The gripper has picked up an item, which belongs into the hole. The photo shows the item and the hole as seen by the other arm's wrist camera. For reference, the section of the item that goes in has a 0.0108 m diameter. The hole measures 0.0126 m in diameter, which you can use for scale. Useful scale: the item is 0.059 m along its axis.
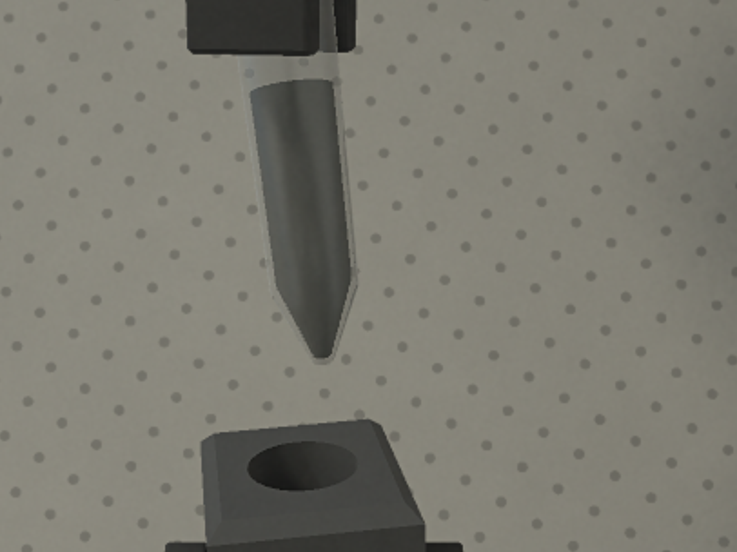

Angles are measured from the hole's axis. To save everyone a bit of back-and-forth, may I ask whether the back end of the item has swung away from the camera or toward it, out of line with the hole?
Toward

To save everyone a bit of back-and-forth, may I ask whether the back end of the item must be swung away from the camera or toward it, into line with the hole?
Away

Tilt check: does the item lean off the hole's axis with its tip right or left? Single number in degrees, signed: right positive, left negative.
+4

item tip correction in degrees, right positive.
-4

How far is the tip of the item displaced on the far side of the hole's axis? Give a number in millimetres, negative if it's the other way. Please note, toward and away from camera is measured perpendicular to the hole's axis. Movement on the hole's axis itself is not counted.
+18

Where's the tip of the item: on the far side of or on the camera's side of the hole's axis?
Far side
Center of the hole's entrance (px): [302, 465]
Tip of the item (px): [322, 360]
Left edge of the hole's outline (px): [247, 467]
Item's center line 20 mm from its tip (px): [304, 203]
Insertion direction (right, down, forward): [0.05, 0.88, 0.47]
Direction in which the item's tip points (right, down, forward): [0.11, 0.84, 0.52]

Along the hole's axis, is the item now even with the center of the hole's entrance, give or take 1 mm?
No
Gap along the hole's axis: 6 mm
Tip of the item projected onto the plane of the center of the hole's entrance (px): [324, 403]
